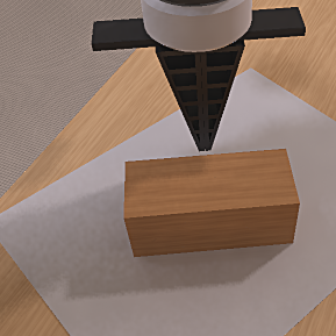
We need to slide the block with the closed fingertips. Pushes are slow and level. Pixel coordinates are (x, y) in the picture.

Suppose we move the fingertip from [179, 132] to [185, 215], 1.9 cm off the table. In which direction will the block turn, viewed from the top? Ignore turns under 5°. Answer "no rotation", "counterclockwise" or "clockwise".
counterclockwise
